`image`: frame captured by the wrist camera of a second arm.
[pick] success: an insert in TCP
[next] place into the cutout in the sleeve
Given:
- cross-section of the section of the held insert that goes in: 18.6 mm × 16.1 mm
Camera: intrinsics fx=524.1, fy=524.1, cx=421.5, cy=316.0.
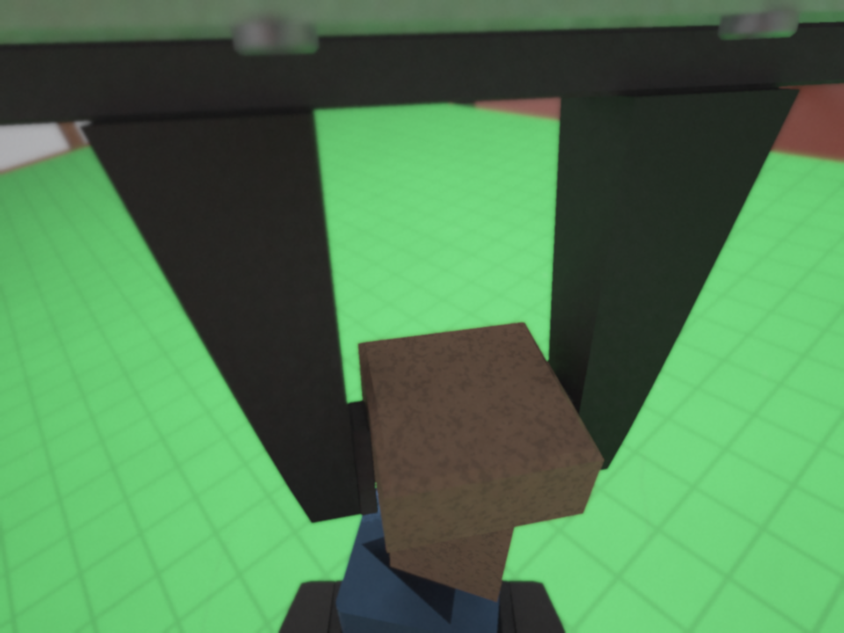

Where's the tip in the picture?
[451, 554]
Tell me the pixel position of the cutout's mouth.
[425, 556]
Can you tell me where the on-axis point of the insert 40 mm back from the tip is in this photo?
[466, 398]
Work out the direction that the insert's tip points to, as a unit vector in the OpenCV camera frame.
[-0.01, 0.78, 0.63]
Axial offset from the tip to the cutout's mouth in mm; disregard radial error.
4 mm
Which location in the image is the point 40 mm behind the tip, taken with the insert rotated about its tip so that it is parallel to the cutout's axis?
[462, 400]
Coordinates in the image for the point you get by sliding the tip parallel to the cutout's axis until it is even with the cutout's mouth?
[450, 564]
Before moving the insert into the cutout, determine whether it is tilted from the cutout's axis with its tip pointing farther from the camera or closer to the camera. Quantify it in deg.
closer, 1 degree
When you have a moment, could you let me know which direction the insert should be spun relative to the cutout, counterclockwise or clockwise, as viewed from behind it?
Clockwise
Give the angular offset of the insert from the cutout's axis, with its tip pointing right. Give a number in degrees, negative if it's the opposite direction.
-1
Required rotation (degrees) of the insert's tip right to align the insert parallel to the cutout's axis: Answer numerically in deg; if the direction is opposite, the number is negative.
+1
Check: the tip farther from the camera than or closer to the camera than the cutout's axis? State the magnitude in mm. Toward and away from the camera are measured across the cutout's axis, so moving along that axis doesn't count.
closer, 1 mm
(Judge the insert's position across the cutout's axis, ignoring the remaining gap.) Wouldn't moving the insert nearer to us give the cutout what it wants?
No
